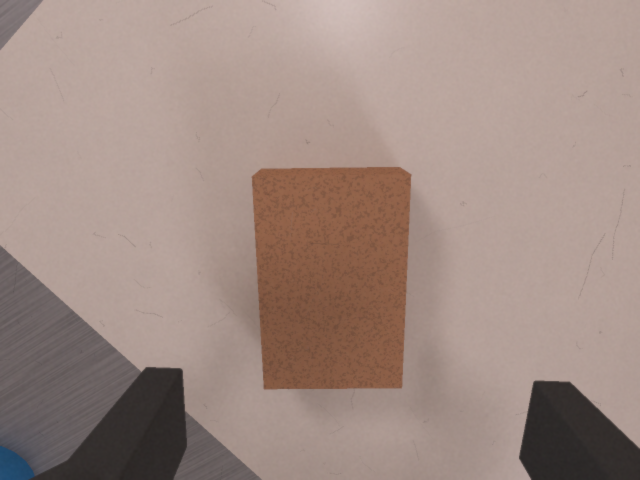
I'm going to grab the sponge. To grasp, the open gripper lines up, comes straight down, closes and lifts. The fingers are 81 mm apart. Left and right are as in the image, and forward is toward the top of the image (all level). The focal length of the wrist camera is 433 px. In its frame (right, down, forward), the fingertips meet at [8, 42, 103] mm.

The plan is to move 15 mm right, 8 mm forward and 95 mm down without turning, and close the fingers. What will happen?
A finger hits the sponge on the way in.

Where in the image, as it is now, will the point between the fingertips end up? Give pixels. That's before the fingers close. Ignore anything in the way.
[374, 258]

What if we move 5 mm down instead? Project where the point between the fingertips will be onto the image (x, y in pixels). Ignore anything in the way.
[354, 403]

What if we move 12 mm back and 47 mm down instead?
[345, 355]
